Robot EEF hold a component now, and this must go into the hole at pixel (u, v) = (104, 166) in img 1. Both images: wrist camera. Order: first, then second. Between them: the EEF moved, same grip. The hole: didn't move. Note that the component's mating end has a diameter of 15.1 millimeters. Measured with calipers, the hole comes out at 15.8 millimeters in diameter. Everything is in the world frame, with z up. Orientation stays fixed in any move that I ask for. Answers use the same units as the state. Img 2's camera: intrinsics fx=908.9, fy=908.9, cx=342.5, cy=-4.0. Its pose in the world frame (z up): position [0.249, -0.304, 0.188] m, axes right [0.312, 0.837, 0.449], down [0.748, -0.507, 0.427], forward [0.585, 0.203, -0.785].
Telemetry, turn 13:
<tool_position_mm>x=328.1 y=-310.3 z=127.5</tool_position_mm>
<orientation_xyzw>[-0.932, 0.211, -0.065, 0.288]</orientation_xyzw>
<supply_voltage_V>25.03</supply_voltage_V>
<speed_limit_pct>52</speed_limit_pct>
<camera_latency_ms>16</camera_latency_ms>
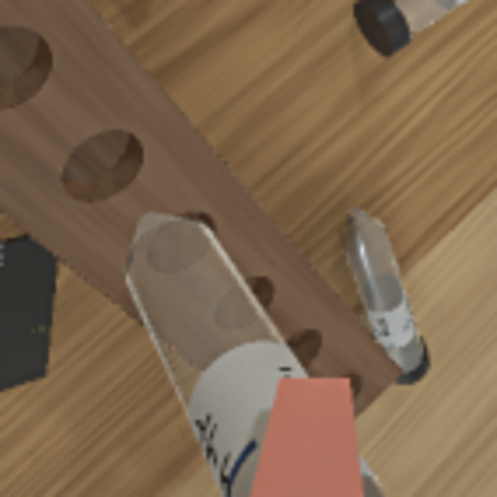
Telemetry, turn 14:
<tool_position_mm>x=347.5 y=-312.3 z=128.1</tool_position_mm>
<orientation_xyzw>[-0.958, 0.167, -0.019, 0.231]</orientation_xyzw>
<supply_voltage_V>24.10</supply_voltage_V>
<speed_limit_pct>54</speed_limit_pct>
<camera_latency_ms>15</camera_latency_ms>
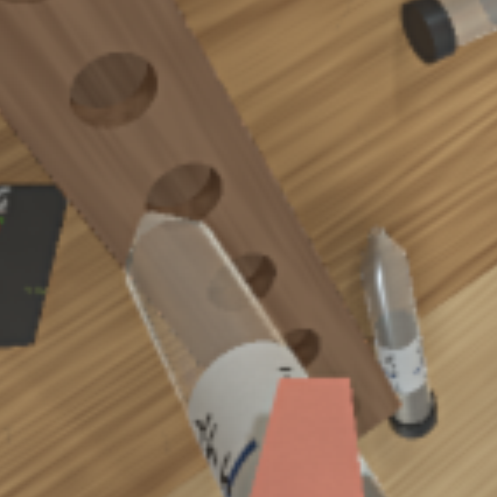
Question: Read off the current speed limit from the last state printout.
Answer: 54%
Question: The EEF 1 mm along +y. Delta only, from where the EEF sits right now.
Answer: x=0.0 y=1.0 z=0.0
